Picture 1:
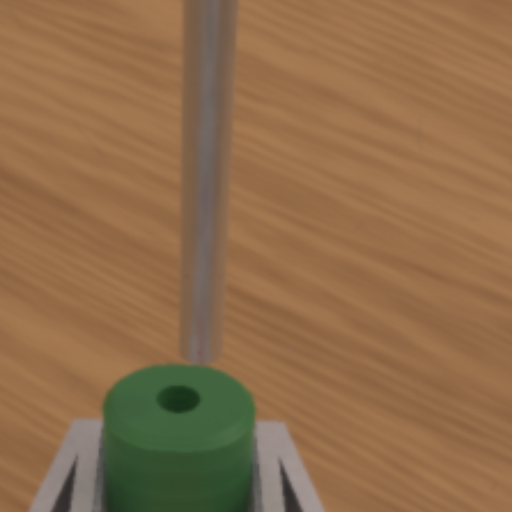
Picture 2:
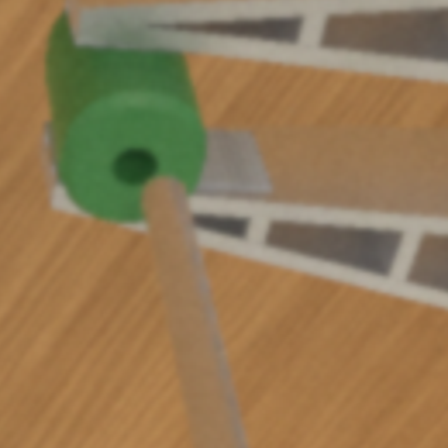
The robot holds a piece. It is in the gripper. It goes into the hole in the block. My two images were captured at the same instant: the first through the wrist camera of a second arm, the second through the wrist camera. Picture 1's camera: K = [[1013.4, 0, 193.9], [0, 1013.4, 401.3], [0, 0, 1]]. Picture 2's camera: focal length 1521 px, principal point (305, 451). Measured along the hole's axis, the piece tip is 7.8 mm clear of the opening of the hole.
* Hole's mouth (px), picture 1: (178, 398)
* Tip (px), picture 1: (200, 351)
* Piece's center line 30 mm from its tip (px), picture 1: (208, 78)
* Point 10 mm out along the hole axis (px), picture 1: (179, 326)
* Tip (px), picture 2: (163, 195)
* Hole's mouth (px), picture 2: (135, 166)
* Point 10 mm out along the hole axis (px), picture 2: (147, 226)
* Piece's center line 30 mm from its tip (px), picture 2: (210, 402)
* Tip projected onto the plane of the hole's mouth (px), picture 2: (153, 150)
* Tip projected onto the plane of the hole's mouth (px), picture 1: (199, 407)
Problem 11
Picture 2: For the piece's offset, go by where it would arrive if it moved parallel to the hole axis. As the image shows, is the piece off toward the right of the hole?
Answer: Yes
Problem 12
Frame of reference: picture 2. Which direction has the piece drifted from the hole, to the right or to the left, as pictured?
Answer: It has drifted to the right.
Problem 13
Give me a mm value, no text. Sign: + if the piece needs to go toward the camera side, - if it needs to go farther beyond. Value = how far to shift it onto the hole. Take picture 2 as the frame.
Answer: -2
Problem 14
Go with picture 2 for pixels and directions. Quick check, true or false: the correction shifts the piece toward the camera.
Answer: False
